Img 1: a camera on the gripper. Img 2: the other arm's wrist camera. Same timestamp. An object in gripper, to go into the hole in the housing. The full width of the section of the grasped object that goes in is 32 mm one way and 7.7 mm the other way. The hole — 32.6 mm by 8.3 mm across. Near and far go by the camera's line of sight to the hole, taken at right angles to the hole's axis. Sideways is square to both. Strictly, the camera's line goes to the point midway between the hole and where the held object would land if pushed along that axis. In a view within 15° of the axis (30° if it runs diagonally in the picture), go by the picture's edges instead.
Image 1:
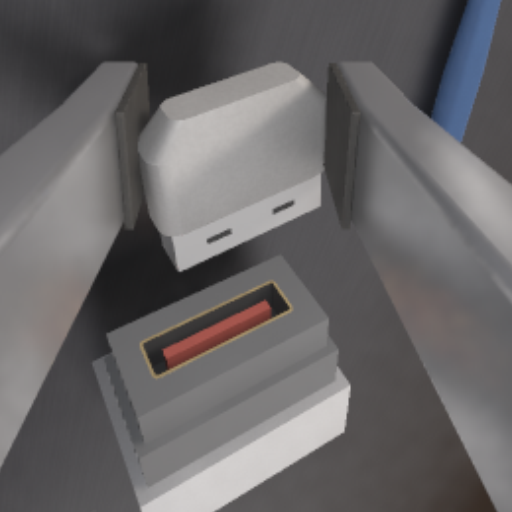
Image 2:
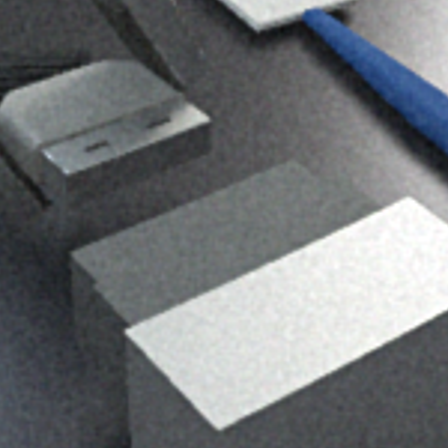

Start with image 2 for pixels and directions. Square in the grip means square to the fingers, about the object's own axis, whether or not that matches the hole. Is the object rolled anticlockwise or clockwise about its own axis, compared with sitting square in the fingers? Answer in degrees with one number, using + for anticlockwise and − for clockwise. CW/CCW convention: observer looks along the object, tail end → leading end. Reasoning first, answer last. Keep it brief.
Across its leading end, its midline runs from [68, 191] to [211, 136]
Square in the fingers, that would run from [80, 221] to [202, 105]
So it's rolled about 29° anticlockwise
Answer: 29

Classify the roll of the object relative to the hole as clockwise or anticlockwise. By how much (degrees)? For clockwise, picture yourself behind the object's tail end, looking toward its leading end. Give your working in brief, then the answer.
Across its leading end, its midline runs from [68, 191] to [211, 136]
Matched to the hole, that would run from [68, 192] to [211, 134]
So it's rolled about 1° anticlockwise
Answer: 1 degree anticlockwise

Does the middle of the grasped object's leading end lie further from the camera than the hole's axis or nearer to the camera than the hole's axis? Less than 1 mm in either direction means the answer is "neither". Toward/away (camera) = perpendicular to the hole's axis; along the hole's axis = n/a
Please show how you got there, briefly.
Image 2: leading end at [142, 163], hole at [187, 251]
Image 1: leading end at [243, 226], hole at [218, 326]
Let g be the gap along the axis, d the offset away from image 2's camera, and s the offset downward in image 2
s ≈ -6.1 mm
In image 2 it looks 17.5 mm out along the axis: 0.77 g - 0.64 d - 0.01 s = 17.5
In image 1 it looks 17.9 mm out along the axis: 0.56 g + 0.81 d + 0.19 s = 17.9
Solving: g = 26.8 mm, d = 5.0 mm
Answer: Further

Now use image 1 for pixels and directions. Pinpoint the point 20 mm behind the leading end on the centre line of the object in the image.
[236, 147]

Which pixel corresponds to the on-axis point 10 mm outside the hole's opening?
[215, 298]

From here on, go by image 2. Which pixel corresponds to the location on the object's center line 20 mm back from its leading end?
[87, 117]

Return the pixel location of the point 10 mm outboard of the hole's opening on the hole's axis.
[155, 221]

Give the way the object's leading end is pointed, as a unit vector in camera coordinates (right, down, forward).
[0.58, 0.40, -0.71]

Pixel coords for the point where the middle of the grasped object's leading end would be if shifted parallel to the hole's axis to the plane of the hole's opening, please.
[224, 238]

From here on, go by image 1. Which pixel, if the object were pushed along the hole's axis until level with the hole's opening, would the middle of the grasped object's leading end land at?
[247, 308]
